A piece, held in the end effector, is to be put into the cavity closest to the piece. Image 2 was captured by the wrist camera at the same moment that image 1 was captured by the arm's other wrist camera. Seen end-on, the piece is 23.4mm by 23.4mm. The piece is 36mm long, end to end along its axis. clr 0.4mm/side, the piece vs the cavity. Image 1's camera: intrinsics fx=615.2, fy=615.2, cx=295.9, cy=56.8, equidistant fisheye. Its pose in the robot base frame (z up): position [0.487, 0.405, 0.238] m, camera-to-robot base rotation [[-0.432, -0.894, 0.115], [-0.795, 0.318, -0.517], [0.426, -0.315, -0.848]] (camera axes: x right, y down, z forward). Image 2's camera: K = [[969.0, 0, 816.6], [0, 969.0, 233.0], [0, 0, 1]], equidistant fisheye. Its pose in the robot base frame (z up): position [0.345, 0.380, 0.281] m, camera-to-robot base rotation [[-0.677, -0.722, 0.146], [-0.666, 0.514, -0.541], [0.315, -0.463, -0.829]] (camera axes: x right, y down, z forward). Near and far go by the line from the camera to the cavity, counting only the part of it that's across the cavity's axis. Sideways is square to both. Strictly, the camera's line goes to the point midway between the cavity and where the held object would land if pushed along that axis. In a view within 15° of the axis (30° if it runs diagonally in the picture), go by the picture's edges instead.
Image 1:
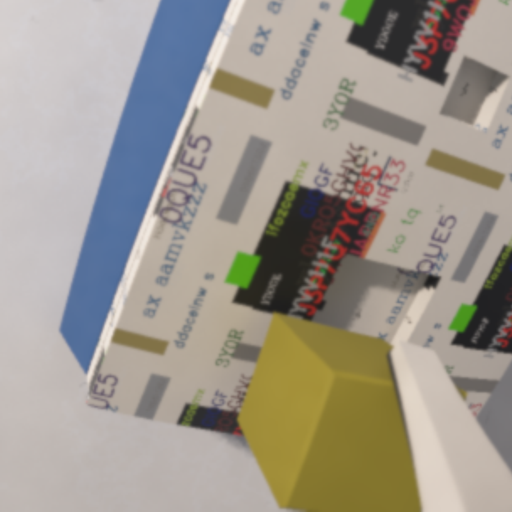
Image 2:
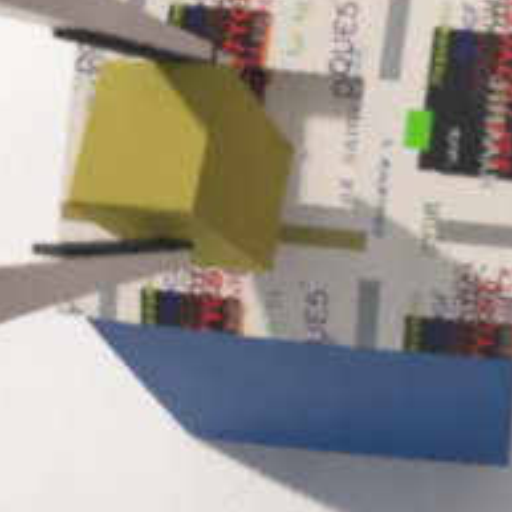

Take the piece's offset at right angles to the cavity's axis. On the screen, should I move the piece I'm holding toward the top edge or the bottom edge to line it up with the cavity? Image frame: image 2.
top
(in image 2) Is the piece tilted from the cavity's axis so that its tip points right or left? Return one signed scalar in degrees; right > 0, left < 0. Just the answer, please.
5
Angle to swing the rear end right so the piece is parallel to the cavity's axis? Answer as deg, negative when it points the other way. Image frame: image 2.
5
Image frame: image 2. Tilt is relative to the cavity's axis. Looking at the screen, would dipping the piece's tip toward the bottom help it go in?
No
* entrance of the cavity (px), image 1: [370, 315]
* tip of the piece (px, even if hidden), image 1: [310, 378]
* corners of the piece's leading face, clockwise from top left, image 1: [275, 315], [376, 339], [342, 435], [240, 416]
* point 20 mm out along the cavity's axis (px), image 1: [410, 371]
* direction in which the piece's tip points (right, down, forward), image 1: [-0.26, 0.16, 0.95]
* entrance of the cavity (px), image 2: [295, 136]
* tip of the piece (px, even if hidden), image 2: [225, 205]
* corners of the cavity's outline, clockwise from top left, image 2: [243, 65], [365, 76], [351, 208], [229, 196]
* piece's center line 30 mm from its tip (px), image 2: [158, 146]
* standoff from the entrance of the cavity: 7.2 mm
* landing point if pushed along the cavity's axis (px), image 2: [236, 204]
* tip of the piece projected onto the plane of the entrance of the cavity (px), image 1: [300, 357]
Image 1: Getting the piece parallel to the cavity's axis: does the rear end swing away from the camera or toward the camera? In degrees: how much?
away, 17 degrees
